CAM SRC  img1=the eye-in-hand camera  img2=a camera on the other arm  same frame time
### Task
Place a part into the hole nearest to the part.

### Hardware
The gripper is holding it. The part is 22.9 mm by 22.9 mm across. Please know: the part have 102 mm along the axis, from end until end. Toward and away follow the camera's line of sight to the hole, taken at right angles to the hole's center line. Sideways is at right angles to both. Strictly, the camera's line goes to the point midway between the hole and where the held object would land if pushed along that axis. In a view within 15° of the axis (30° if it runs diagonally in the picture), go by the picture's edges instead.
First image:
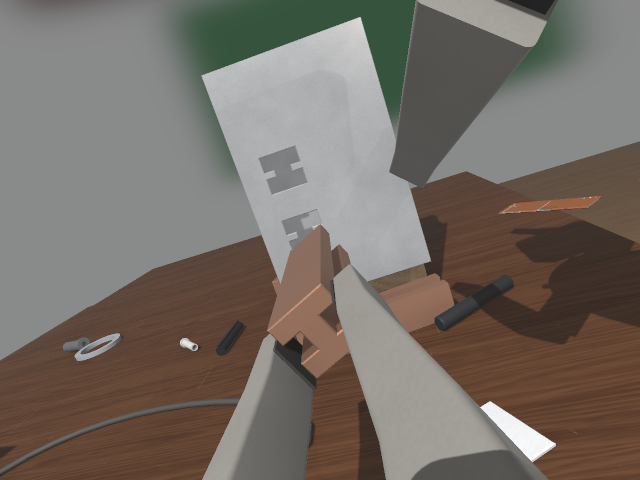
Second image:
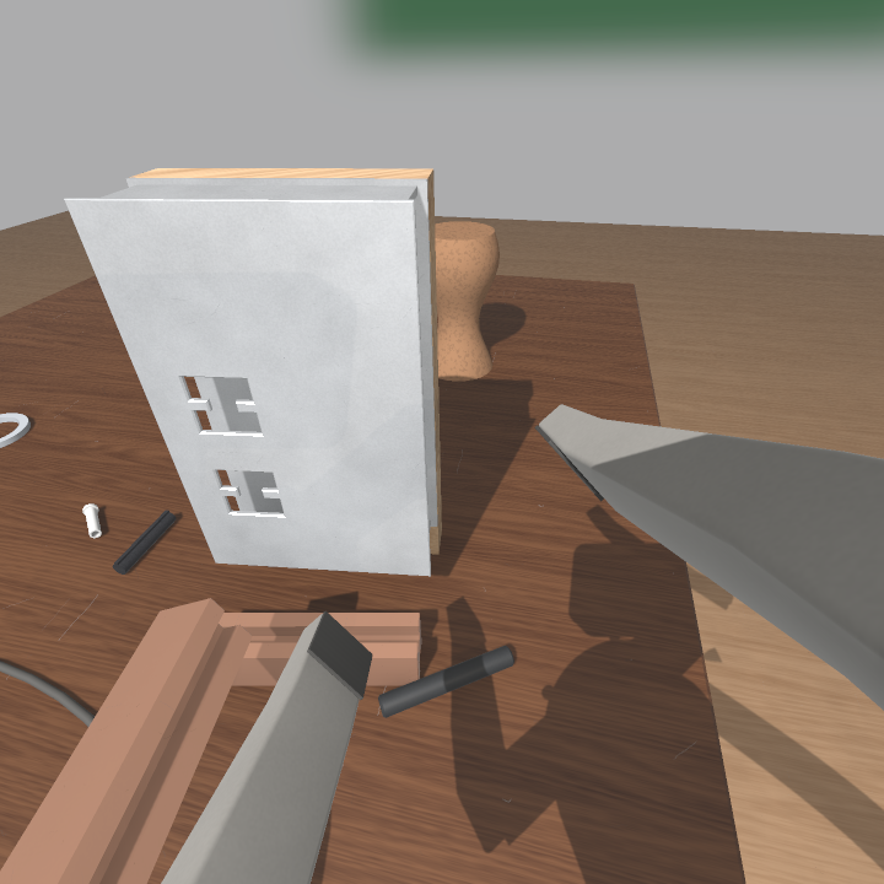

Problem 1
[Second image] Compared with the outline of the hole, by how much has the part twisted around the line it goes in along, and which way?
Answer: Anticlockwise, 24°.

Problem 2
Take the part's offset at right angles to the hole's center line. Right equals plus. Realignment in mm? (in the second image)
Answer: -9.3 mm

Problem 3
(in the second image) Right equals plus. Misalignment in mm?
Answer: 9.3 mm
